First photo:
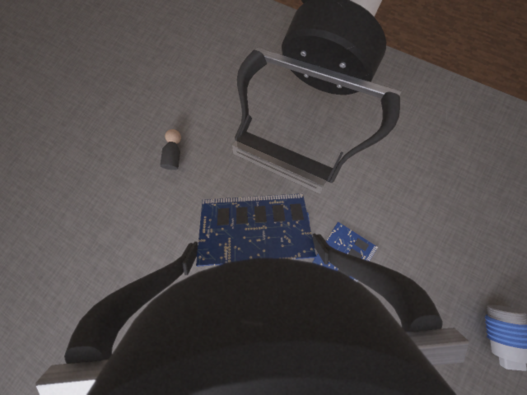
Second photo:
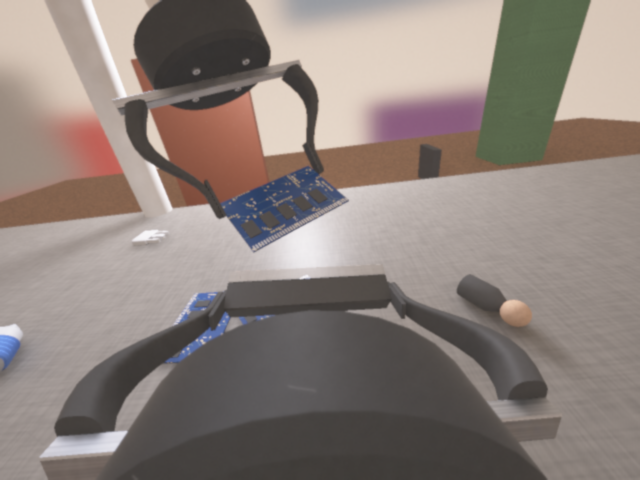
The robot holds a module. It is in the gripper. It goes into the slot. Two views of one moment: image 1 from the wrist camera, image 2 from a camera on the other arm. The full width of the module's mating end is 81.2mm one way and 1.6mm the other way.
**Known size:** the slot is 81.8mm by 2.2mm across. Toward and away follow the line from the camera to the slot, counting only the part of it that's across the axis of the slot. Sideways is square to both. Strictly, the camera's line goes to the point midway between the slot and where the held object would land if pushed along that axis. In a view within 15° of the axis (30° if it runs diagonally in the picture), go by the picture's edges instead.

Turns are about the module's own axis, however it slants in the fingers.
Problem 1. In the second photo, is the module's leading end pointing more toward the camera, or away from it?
toward
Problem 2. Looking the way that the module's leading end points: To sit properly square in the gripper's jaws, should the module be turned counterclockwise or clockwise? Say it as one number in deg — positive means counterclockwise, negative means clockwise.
0
